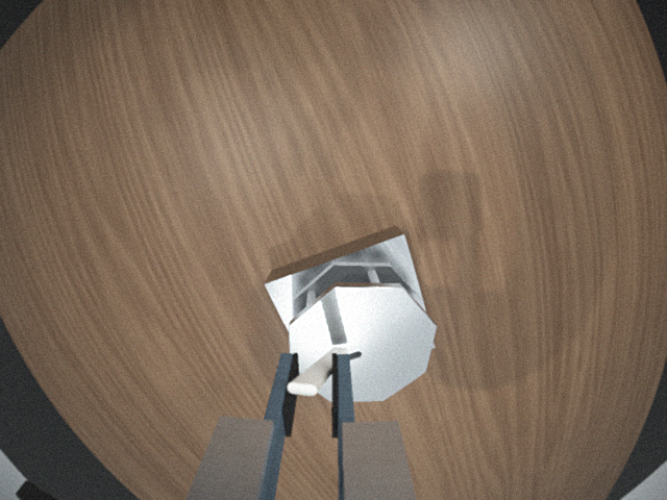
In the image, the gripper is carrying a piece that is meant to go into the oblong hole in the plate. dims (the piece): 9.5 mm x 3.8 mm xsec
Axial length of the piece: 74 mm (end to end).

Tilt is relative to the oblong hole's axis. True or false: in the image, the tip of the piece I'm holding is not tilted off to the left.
True
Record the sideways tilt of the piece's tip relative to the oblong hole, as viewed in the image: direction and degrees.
Right, 9°
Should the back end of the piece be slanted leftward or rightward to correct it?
It should be slanted rightward.
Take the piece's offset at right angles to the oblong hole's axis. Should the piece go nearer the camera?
No
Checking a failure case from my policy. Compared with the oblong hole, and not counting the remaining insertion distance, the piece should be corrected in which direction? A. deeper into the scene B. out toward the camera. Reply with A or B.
A
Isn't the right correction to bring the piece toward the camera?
No
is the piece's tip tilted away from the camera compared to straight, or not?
yes
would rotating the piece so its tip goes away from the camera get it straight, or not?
no
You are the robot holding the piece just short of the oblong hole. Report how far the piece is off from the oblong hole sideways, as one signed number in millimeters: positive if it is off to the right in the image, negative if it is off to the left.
-7 mm
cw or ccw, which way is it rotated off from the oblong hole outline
cw
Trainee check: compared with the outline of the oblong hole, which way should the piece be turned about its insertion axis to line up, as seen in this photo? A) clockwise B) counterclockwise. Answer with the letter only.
B
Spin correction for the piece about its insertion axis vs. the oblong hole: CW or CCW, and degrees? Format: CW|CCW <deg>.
CCW 20
